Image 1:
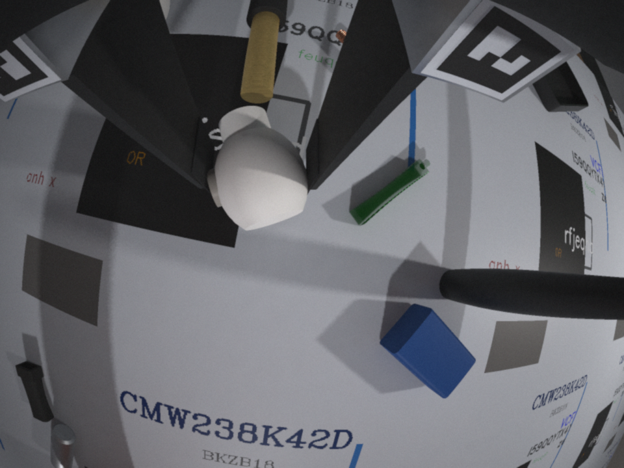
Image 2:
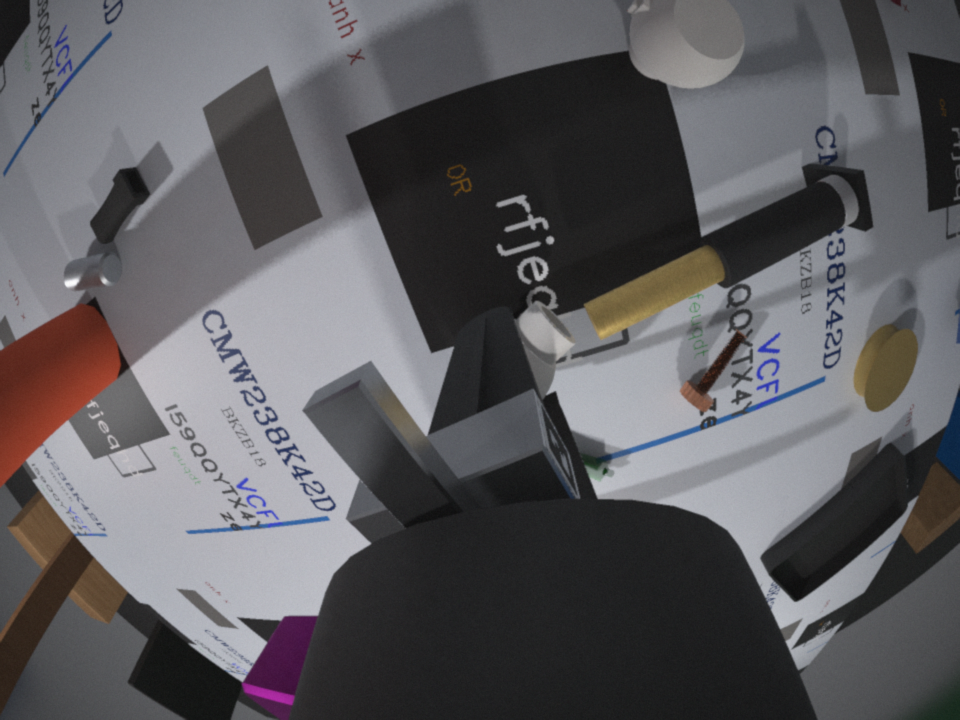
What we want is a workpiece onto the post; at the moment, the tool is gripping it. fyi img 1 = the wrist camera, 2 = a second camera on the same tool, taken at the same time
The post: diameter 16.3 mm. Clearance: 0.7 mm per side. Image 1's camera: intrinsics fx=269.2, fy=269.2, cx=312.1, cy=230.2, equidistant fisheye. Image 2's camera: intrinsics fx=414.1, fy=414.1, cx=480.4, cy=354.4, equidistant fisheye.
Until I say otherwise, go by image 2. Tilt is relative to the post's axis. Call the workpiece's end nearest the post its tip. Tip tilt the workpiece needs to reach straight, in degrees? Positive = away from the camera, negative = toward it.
+8.8°
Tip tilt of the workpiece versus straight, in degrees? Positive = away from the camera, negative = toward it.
-8.8°
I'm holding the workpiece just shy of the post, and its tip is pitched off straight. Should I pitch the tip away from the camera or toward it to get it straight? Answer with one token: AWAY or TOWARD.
AWAY
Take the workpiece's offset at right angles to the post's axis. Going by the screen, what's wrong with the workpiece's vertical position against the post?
It's high
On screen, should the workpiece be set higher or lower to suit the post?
lower
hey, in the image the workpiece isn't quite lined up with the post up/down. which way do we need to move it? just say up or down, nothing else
down
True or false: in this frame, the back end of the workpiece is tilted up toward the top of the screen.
False
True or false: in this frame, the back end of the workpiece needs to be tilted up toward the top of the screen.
True
